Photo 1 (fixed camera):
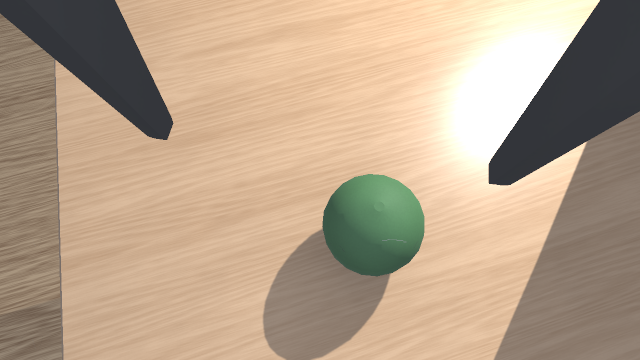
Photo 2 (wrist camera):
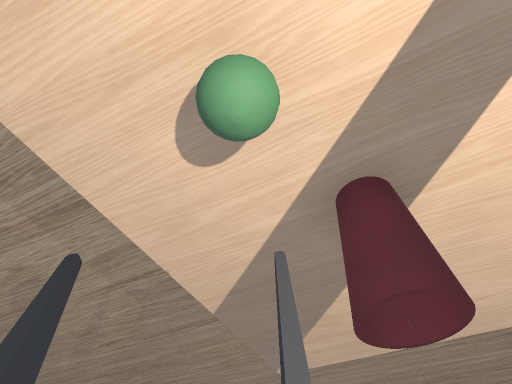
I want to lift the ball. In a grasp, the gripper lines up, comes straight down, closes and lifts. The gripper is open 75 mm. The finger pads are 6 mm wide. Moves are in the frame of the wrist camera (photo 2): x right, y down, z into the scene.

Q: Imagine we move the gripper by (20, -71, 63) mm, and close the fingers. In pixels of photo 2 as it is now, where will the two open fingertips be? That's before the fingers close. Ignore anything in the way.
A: (172, 113) and (302, 111)

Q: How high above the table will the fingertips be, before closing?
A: 31 mm

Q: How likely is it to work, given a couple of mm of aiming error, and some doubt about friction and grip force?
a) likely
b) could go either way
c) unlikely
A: b
